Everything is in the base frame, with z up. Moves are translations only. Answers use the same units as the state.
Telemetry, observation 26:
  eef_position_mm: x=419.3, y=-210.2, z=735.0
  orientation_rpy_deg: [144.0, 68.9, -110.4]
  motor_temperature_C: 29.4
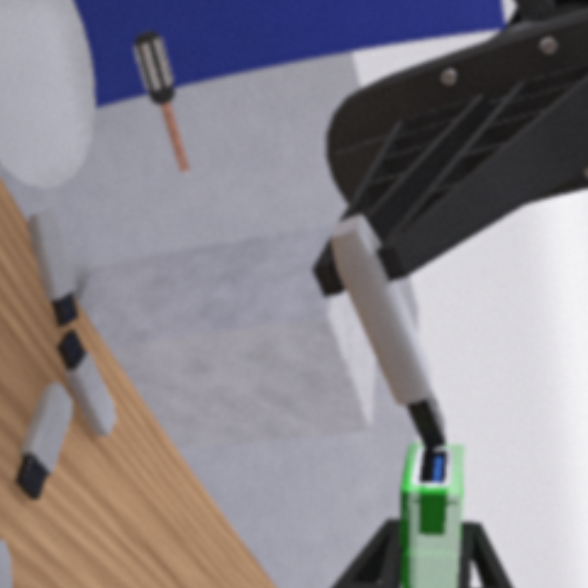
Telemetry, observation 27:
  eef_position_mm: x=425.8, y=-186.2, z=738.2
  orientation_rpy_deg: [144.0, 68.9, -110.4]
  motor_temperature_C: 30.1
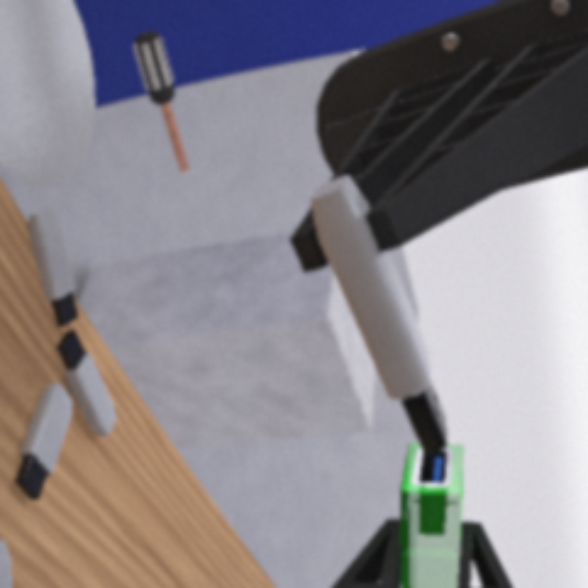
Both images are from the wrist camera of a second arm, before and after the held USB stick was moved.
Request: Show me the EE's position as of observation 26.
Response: x=419.3, y=-210.2, z=735.0
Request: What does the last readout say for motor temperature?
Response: 30.1 C
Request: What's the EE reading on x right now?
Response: 425.8 mm
